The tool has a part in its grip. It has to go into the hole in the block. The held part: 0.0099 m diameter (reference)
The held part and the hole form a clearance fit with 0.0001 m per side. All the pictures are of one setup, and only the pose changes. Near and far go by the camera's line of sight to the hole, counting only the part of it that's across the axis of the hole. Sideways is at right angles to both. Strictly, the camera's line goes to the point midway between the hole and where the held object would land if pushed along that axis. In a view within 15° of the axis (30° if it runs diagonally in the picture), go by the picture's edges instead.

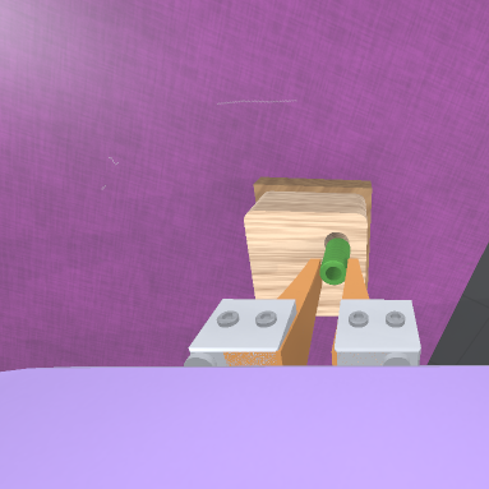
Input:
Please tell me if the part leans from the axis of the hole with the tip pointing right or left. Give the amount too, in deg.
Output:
2 degrees right

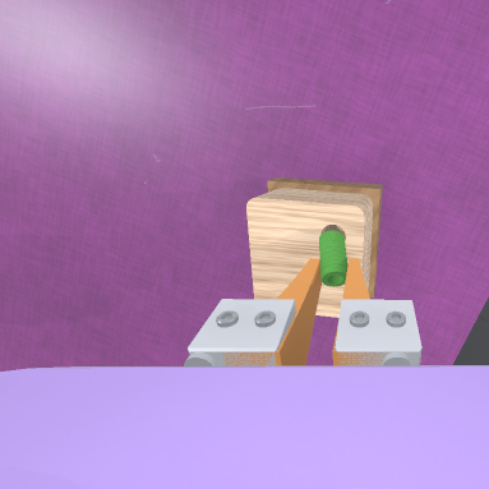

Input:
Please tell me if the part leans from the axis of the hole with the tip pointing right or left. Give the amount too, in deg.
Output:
15 degrees left

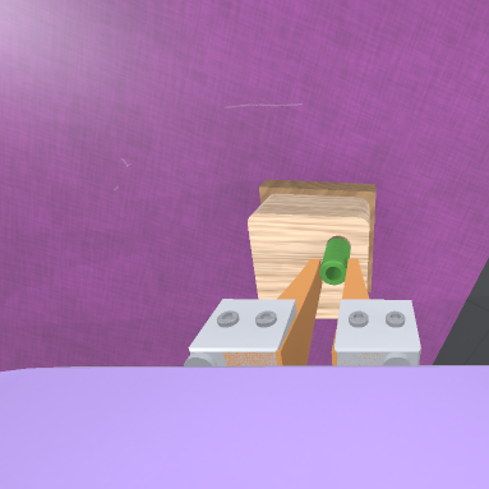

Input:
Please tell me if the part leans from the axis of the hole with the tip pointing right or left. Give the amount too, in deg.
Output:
0 degrees

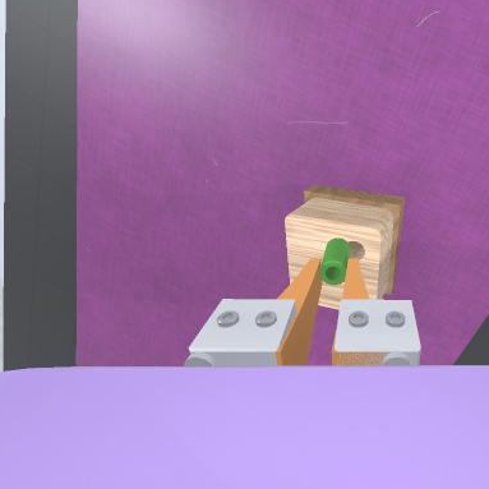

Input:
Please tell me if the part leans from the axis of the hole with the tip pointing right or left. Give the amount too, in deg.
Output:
13 degrees left

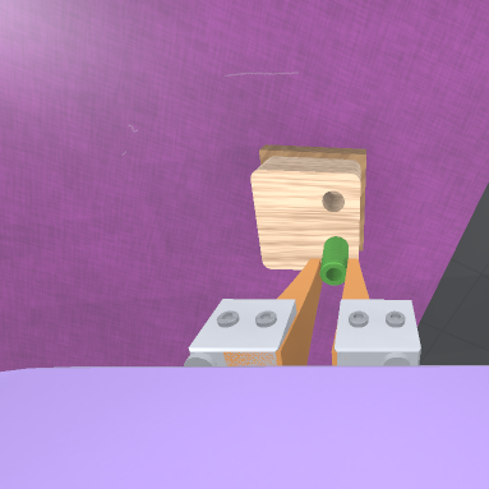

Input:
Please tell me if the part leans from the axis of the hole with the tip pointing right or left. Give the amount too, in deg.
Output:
2 degrees left

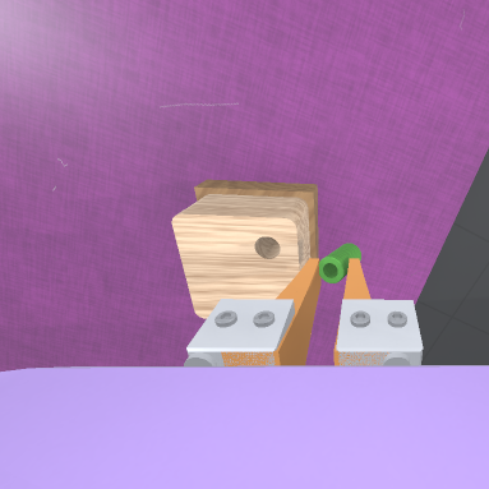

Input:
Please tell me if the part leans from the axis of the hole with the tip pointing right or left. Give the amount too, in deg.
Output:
20 degrees right

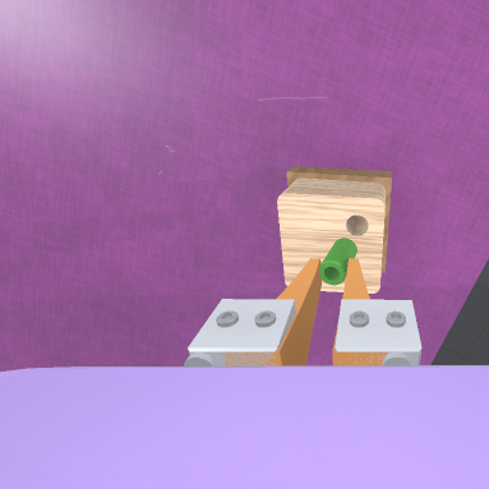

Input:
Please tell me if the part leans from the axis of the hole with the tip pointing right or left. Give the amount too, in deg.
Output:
7 degrees right

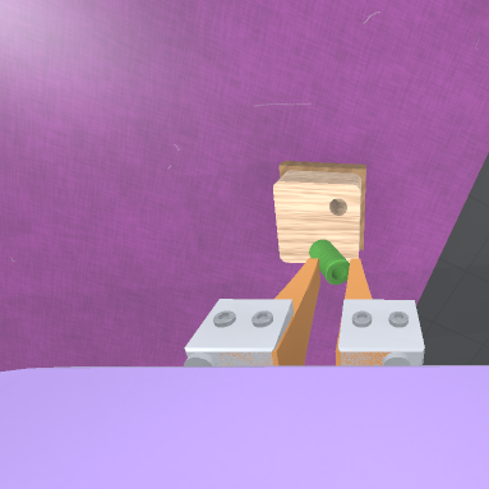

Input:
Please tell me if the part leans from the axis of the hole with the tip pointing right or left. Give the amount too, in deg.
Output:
25 degrees left
